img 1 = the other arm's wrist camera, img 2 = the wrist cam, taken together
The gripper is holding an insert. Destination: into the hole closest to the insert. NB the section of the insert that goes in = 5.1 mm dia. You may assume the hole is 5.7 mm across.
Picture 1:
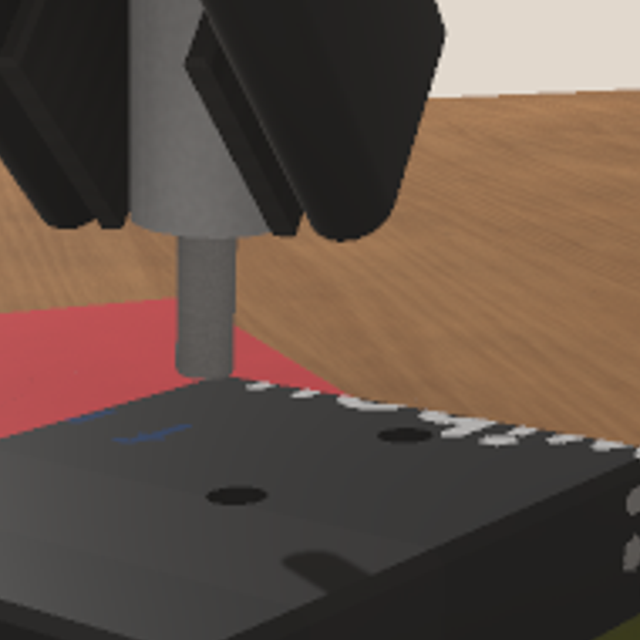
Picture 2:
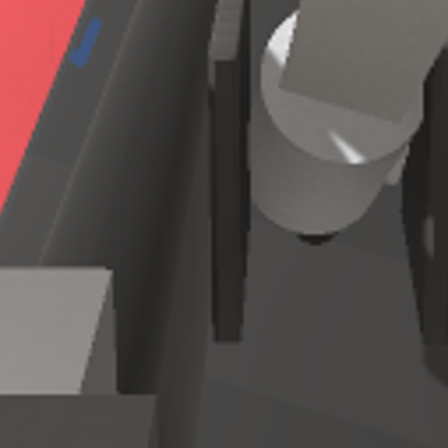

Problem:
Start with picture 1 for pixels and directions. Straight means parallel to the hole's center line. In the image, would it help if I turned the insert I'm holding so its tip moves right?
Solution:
Yes

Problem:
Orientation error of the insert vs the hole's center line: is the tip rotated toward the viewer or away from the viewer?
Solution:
Away

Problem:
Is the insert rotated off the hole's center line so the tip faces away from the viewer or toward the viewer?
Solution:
Away
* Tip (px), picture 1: (204, 371)
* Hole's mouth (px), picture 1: (236, 495)
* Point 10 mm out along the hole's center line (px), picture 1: (232, 386)
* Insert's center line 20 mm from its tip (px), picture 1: (209, 137)
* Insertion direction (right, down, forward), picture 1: [0.02, 0.92, 0.40]
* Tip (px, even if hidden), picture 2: (298, 200)
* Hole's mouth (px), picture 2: (315, 219)
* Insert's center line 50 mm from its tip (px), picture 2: (373, 8)
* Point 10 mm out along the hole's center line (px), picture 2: (317, 192)
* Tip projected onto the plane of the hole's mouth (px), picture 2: (297, 231)
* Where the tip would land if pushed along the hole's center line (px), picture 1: (210, 497)
